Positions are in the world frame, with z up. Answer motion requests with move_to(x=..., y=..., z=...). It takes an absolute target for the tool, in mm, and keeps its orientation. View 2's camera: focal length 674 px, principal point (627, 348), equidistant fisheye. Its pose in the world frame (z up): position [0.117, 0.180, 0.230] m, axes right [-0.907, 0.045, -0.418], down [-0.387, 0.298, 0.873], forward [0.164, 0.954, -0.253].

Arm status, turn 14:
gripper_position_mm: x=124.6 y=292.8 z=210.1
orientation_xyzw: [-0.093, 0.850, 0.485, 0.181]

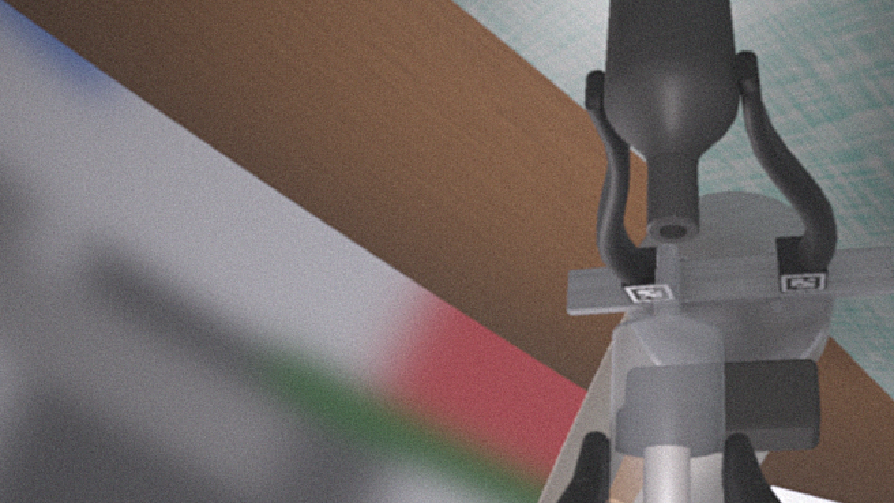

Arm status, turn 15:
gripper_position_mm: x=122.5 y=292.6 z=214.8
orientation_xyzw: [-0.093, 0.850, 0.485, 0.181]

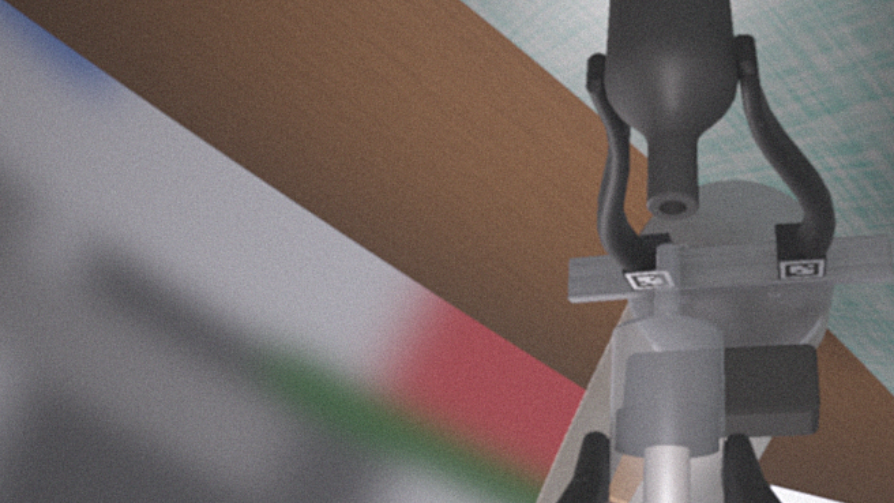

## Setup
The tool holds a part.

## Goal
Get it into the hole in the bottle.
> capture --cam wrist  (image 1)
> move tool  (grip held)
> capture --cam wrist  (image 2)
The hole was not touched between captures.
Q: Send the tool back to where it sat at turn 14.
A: move_to(x=124.6, y=292.8, z=210.1)

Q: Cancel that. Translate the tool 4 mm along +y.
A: move_to(x=122.5, y=296.6, z=214.8)
